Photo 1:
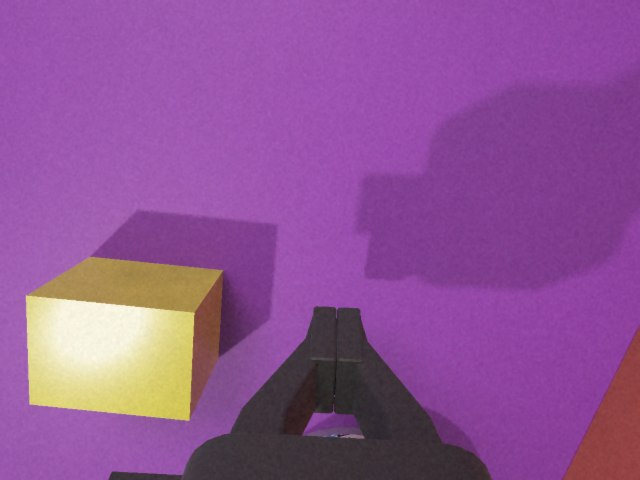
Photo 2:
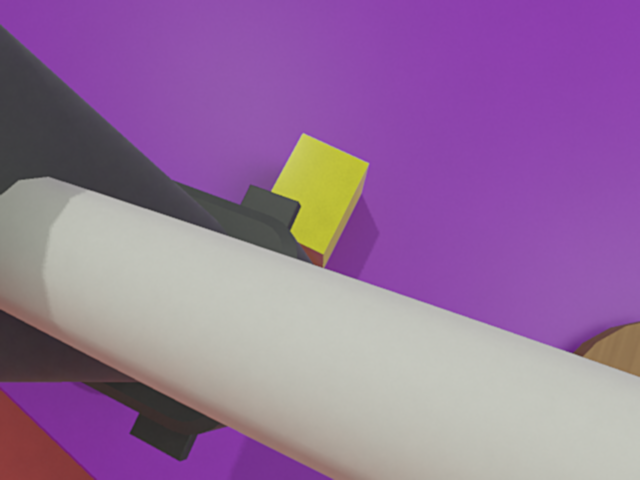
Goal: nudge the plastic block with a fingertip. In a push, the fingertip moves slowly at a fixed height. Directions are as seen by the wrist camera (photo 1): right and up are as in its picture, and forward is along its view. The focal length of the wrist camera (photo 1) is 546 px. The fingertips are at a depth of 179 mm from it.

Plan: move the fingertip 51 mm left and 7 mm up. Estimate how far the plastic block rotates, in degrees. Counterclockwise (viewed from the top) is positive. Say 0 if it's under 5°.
9
